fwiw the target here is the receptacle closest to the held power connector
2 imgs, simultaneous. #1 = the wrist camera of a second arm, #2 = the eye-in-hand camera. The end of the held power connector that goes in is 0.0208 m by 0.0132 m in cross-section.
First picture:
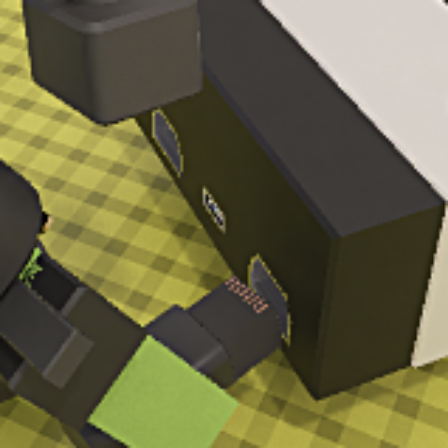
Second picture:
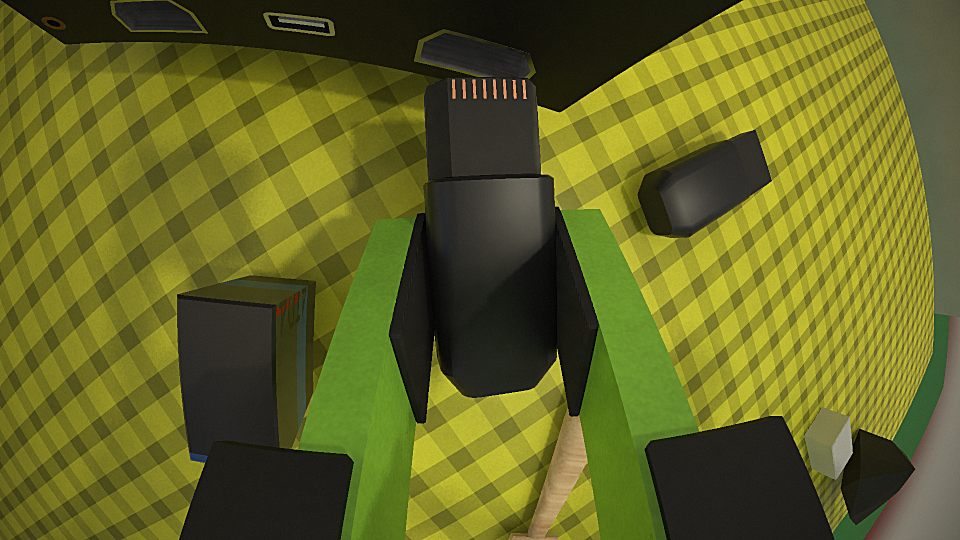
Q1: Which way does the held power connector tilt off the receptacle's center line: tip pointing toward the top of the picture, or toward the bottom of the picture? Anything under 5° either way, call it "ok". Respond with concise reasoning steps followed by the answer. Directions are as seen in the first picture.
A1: Tip at (254, 305)
50 mm back along its center line: (105, 417)
If it were straight, that would be at (78, 365)
The difference has a component of 57.8 px toward the bottom of the picture
At about 4.16 px/mm, that's 57.8 / 4.16 = 13.9 mm
Its tail end leans asin(13.9 / 50) = 16° that way, so its tip points toward the top of the picture
Final answer: up

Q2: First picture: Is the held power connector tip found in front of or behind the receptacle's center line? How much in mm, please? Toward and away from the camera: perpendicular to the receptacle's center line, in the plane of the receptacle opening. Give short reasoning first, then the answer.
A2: The first picture: tip at (254, 305), receptacle at (269, 294)
The second picture: tip at (481, 86), receptacle at (476, 58)
Let g be the gap along the axis, d the offset away from the first picture's camera, and s the offset downward in the first picture
s ≈ 1.6 mm
In the first picture it looks 4.9 mm out along the axis: 0.94 g + 0.35 d = 4.9
In the second picture it looks 2.0 mm across the axis (right is positive): -0.71 d + 0.71 s = 2.0
Solving: g = 5.7 mm, d = -1.2 mm
Final answer: in front, 1.2 mm

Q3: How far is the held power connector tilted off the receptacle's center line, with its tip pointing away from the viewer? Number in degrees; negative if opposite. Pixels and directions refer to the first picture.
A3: 4

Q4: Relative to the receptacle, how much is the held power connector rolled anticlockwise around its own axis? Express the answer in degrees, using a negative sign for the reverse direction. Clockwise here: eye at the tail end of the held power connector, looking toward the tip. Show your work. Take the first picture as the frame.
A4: Across its tip, its midline runs from (228, 283) to (281, 329)
Matched to the receptacle, that would run from (228, 282) to (281, 330)
So it's rolled about 2° anticlockwise
Final answer: 2

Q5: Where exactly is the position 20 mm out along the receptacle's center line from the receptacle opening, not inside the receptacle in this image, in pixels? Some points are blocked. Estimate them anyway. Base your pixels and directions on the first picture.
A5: (202, 316)

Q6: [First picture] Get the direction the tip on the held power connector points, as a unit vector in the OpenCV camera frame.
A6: [0.79, -0.45, 0.42]

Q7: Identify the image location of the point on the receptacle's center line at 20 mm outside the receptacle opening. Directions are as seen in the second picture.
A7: (456, 154)

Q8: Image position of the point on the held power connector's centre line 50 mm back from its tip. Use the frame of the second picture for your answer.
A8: (494, 342)

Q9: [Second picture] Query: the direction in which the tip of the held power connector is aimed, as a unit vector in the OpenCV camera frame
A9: [-0.05, -0.98, -0.19]

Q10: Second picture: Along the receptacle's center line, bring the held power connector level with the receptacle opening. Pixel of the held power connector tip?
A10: (486, 61)

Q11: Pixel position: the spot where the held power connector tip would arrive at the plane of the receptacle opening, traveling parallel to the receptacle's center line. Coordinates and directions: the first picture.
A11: (273, 299)

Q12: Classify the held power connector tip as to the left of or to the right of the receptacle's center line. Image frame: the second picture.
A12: right

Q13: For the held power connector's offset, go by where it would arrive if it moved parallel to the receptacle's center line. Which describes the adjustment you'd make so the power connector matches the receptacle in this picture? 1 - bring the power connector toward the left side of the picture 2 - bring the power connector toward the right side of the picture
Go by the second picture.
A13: 1
